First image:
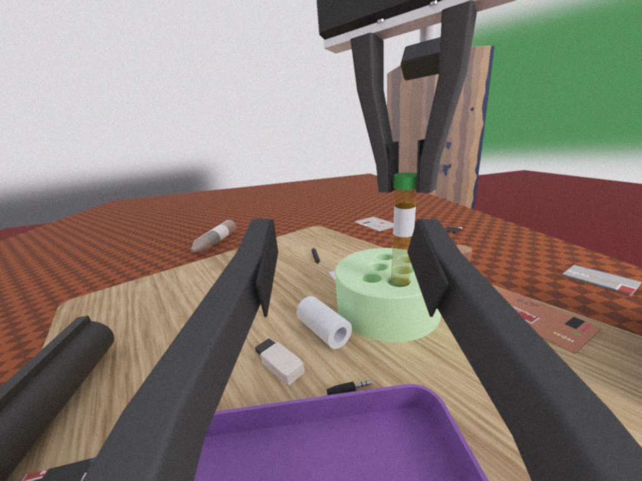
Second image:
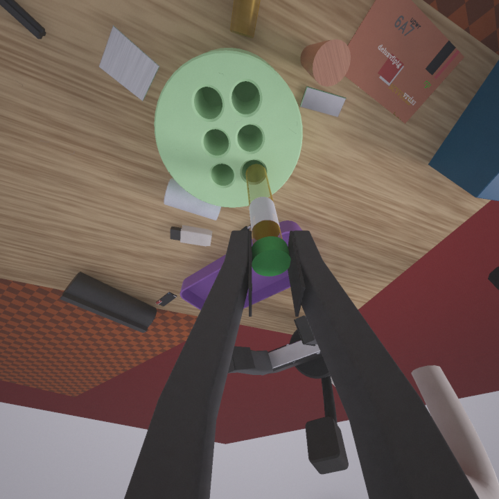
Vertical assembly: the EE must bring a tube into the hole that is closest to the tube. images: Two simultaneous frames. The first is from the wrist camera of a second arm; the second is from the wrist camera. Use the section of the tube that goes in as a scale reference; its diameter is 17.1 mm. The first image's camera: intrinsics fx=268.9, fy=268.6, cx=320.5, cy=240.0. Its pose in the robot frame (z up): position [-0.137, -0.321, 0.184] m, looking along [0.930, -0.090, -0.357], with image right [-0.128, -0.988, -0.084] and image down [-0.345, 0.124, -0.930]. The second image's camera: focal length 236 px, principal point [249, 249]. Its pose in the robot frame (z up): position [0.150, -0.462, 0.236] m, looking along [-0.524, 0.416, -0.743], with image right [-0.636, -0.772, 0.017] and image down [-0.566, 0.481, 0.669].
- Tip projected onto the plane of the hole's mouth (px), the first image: [400, 281]
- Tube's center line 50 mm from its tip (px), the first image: [403, 233]
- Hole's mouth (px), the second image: [253, 172]
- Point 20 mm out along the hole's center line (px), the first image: [398, 262]
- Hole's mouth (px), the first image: [398, 281]
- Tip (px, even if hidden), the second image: [255, 173]
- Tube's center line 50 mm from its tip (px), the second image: [261, 207]
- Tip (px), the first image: [400, 281]
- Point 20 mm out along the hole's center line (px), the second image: [254, 183]

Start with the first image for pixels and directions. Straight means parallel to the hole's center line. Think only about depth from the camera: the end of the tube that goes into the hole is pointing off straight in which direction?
Away from the camera

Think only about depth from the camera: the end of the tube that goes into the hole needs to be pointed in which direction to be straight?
Toward the camera
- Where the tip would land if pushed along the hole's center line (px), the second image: [255, 173]

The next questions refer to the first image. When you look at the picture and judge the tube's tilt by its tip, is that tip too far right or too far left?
The tip is too far left.
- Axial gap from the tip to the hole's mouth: 0.6 mm
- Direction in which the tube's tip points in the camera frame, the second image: [-0.06, -0.70, 0.72]
